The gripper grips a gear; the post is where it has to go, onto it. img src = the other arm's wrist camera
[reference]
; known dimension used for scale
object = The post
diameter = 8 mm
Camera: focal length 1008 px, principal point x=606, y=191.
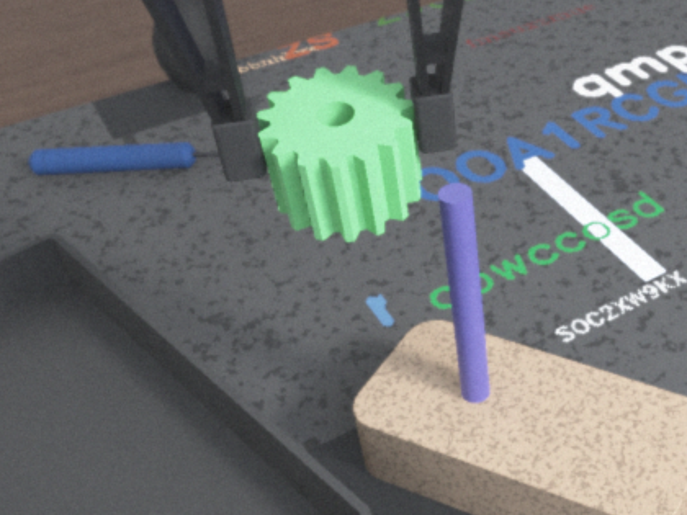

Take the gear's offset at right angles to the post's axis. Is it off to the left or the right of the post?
left
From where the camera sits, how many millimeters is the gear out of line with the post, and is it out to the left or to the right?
23.9 mm, to the left
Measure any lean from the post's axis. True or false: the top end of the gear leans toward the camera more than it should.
True
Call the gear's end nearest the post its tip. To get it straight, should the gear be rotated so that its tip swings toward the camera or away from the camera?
Toward the camera
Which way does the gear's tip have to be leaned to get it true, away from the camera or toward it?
Toward
